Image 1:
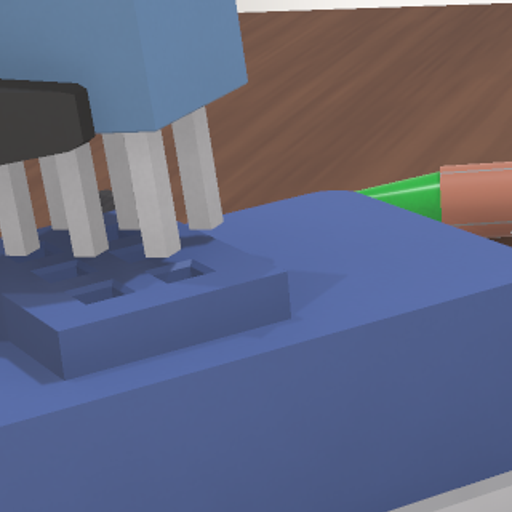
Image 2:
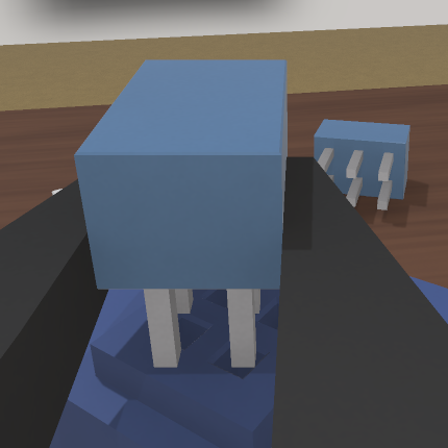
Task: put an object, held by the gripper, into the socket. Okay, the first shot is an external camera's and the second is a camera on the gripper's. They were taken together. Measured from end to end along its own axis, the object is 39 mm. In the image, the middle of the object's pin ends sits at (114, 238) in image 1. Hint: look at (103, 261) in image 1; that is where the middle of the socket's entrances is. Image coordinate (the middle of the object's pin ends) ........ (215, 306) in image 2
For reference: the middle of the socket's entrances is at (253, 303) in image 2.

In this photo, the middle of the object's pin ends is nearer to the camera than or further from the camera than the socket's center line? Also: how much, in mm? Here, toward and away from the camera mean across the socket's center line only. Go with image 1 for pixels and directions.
Further, 7 mm

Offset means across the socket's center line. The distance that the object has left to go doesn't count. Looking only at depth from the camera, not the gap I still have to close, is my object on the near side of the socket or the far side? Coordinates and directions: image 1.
It's on the far side.

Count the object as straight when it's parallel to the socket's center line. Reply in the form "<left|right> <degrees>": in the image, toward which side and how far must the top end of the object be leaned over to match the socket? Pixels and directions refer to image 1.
right 3

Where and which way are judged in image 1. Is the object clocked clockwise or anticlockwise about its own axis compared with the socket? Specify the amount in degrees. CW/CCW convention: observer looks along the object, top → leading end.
Anticlockwise, 33°

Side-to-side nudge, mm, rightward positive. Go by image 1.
-2 mm

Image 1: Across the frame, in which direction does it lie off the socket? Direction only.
right

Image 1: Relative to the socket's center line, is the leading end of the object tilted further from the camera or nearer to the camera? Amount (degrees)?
Nearer, 1°

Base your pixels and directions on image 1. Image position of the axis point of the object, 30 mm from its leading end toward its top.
(75, 30)

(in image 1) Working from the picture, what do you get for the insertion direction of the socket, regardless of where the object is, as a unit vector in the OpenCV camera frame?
[0.11, 0.93, 0.36]

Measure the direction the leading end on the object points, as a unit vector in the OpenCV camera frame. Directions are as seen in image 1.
[0.17, 0.92, 0.35]

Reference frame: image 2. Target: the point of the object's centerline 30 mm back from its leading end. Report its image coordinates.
(204, 153)

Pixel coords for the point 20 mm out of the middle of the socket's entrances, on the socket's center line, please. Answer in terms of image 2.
(248, 204)

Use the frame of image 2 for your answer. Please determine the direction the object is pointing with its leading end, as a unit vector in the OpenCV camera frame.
[0.00, 0.91, 0.42]

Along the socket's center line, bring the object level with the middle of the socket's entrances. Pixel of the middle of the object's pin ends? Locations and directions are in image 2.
(215, 311)

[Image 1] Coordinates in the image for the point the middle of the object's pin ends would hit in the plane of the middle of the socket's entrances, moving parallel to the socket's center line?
(115, 246)
